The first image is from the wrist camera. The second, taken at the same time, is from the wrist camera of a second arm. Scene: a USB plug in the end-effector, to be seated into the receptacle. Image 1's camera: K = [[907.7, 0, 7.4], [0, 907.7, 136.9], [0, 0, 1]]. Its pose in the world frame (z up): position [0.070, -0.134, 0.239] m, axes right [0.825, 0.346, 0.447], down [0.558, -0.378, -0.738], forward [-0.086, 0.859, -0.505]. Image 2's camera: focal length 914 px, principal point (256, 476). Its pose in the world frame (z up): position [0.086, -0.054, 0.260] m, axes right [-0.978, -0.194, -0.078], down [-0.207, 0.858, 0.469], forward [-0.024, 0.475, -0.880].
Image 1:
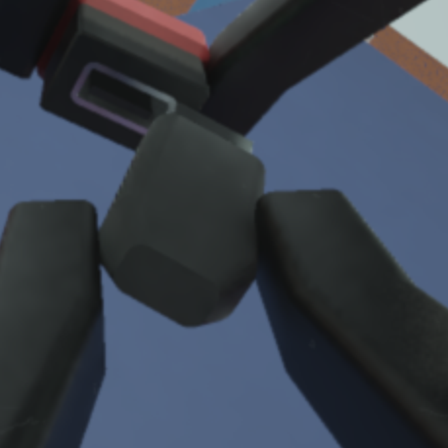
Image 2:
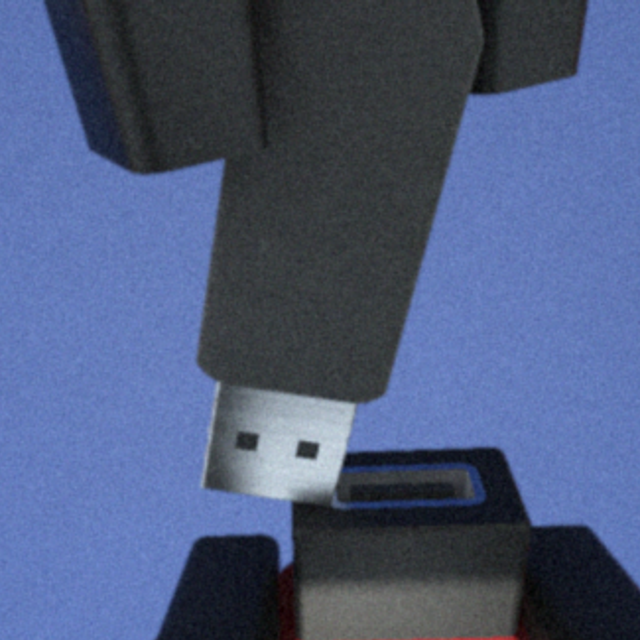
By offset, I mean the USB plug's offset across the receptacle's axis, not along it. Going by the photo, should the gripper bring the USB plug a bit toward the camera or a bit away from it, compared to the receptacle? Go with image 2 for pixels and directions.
A bit away from the camera, 1.8 mm.

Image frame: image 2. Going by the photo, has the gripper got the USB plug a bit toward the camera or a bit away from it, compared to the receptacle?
A bit toward the camera, 1.8 mm.

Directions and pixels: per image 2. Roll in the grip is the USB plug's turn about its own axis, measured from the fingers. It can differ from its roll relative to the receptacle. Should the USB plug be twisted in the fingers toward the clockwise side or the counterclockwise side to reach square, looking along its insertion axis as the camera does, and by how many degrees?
the counterclockwise side, 29 degrees

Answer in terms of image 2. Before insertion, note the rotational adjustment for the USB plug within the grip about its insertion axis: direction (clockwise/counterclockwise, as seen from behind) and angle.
Counterclockwise, 29°

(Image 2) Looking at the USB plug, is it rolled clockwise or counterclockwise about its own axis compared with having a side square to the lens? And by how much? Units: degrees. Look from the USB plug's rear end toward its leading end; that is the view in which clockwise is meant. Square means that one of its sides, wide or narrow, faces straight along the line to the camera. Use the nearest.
Counterclockwise, 7°
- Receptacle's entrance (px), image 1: (123, 100)
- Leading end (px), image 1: (207, 134)
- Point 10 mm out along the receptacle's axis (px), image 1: (125, 129)
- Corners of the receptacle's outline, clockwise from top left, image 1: (92, 67), (171, 103), (154, 132), (76, 96)
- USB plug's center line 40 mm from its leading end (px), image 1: (172, 261)
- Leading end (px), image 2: (266, 485)
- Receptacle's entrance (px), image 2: (403, 485)
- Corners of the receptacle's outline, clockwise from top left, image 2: (334, 473), (466, 469), (476, 499), (337, 503)
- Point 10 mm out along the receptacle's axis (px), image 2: (407, 390)
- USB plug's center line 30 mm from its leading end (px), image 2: (335, 152)
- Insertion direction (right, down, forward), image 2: [0.05, 0.83, 0.55]
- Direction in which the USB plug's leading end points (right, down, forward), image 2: [-0.16, 0.82, 0.55]
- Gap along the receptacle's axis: 1.4 mm
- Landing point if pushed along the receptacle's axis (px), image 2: (266, 497)
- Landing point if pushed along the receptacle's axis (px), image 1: (206, 130)

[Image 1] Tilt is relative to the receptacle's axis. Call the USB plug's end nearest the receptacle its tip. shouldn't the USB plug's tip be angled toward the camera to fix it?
yes

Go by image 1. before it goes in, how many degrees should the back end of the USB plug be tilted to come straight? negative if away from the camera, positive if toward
-8°
